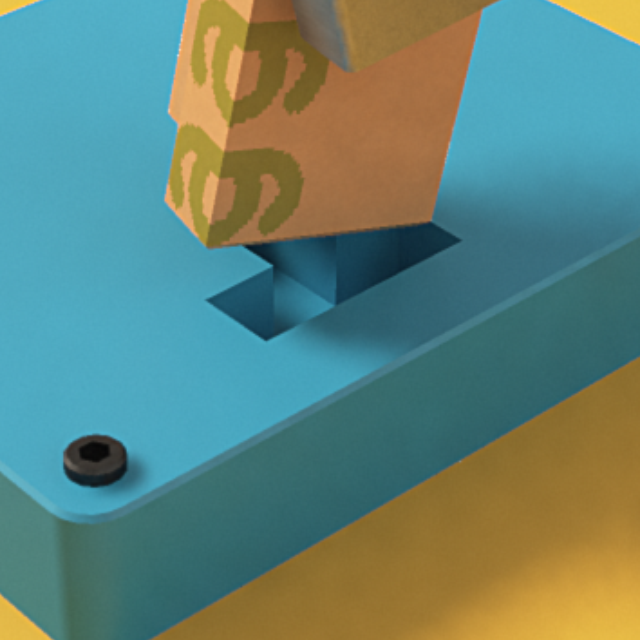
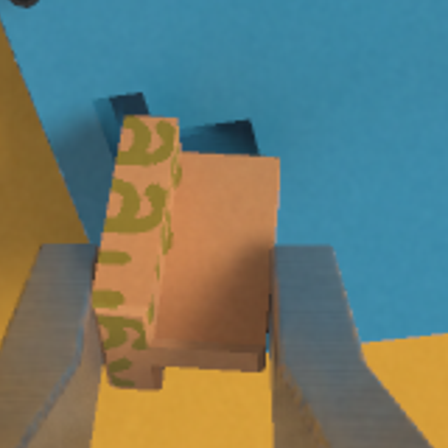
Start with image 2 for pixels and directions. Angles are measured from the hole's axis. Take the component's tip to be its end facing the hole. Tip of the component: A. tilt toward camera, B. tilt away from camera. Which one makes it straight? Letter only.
B

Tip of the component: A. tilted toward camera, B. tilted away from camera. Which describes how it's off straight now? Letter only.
A

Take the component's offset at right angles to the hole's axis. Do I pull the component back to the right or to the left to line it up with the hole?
left

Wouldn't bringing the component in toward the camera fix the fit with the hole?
No

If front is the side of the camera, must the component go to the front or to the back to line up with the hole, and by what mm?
To the back, 0.6 mm.

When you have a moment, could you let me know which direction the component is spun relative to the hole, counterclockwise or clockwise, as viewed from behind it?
Clockwise

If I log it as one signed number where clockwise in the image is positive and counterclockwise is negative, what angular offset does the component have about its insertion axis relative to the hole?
12°
